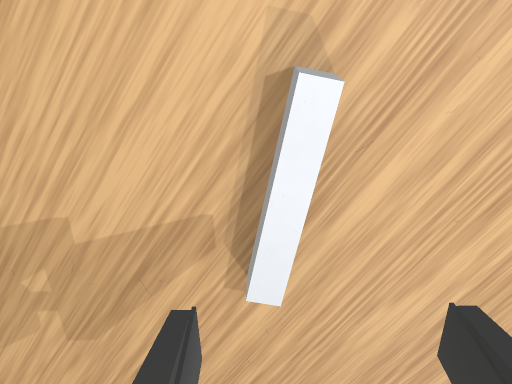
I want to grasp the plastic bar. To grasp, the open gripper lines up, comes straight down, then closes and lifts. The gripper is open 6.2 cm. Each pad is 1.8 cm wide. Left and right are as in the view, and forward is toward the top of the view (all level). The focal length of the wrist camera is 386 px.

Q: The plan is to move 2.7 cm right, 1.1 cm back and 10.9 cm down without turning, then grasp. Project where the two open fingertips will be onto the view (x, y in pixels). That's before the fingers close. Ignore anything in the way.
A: (281, 193) and (400, 191)

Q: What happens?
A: A finger hits the plastic bar on the way in.

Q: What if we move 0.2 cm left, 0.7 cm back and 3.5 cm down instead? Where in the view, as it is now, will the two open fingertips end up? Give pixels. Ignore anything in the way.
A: (209, 272) and (389, 269)
